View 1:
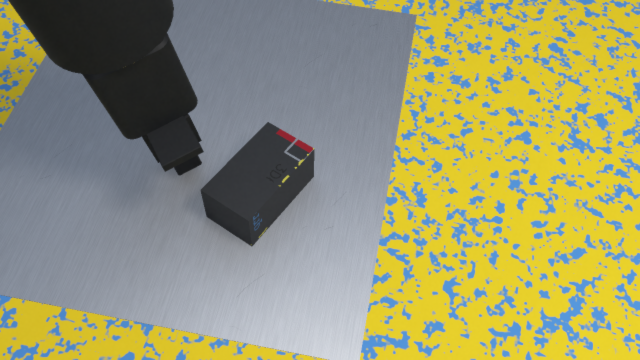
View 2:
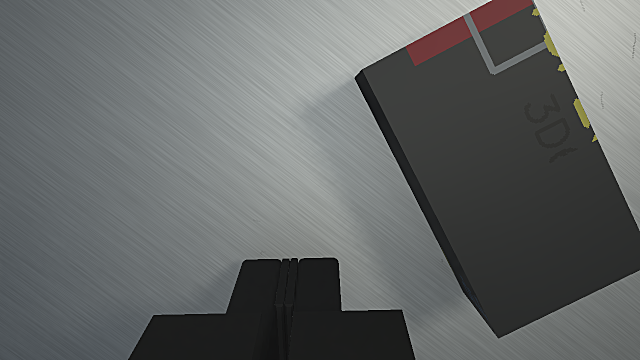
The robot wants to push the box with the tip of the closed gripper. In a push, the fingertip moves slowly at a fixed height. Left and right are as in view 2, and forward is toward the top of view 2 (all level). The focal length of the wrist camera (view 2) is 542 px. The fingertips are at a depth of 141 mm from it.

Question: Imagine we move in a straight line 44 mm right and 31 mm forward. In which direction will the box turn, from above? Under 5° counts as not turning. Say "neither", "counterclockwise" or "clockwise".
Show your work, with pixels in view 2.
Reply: The push goes from (291, 287) to (464, 167).
In view 2, it goes mostly right.
The center of mass is at (489, 161). Projected to the push's height, it's at (478, 157).
The push's line passes through the center of mass.
Pushing right, through the center of mass, slides it with almost no turn.
Answer: neither
